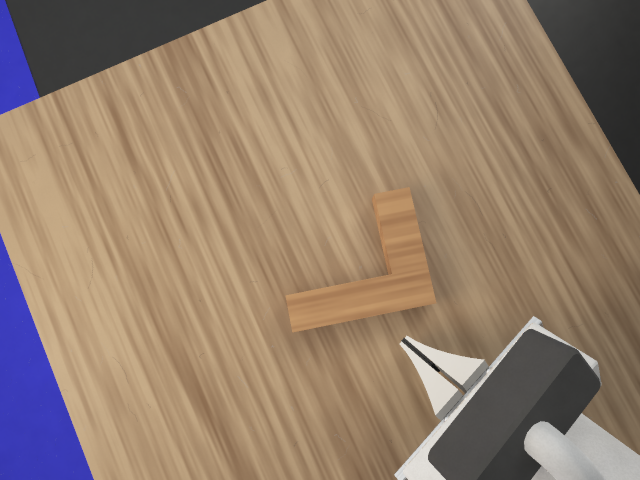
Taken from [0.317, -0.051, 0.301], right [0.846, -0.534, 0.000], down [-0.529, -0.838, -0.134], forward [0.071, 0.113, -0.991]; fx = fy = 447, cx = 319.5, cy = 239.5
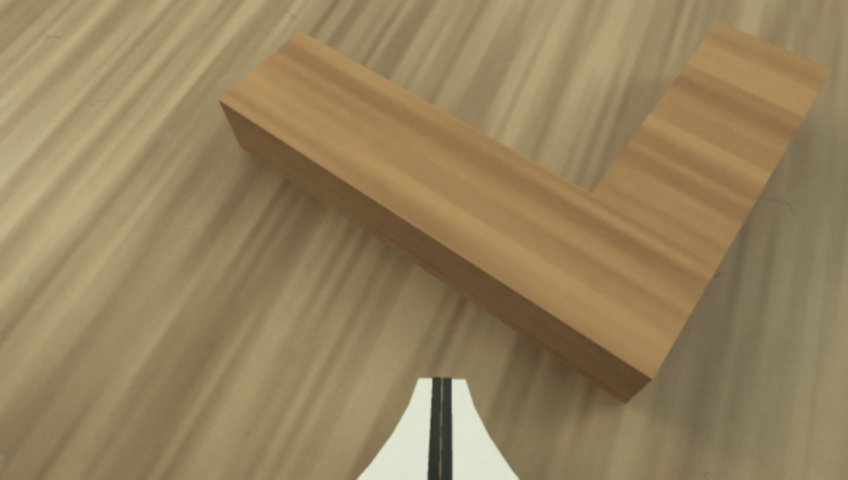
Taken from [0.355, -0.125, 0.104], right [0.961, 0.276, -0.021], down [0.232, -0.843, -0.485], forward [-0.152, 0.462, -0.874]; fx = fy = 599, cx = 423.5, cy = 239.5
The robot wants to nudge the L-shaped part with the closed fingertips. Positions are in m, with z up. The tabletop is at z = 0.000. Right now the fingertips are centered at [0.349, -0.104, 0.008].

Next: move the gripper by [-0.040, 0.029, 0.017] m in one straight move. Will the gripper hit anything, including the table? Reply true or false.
false
